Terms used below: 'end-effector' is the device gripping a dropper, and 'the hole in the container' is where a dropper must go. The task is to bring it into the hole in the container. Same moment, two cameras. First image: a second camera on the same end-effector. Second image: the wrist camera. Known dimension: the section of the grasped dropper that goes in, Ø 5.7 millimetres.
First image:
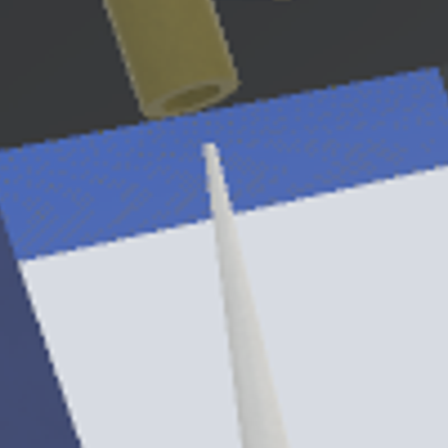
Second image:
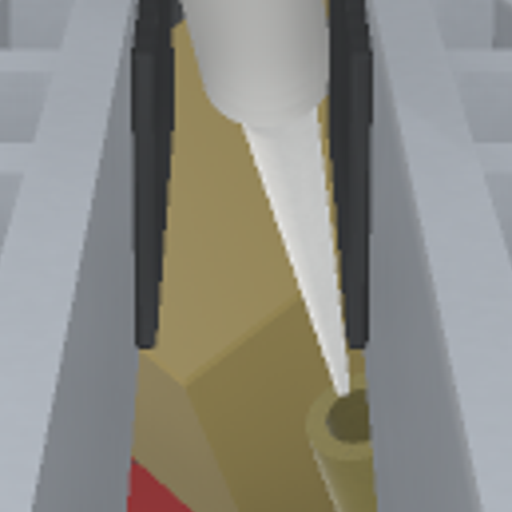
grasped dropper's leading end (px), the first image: (209, 145)
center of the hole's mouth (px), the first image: (191, 98)
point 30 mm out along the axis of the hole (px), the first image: (291, 390)
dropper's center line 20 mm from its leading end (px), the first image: (244, 334)
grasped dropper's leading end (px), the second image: (343, 389)
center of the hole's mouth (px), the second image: (361, 415)
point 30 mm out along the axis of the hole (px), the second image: (264, 157)
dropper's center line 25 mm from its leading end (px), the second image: (307, 234)
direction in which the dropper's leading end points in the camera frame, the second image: [0.14, 0.63, 0.77]
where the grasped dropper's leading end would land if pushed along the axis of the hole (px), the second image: (359, 432)
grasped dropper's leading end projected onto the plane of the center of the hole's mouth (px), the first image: (191, 92)
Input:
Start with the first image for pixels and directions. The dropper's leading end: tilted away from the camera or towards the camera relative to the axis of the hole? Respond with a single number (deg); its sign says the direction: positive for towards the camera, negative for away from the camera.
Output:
-17
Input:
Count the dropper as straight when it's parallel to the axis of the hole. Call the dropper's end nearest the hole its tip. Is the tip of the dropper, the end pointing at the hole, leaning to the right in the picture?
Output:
Yes
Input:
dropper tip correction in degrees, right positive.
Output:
-8
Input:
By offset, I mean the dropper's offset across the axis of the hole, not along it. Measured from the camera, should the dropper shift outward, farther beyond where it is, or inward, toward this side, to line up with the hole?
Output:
Outward
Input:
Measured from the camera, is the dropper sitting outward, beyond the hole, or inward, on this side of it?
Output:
Inward
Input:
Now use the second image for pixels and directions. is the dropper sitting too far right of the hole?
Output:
no
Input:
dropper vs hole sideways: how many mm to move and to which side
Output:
0.6 mm, right
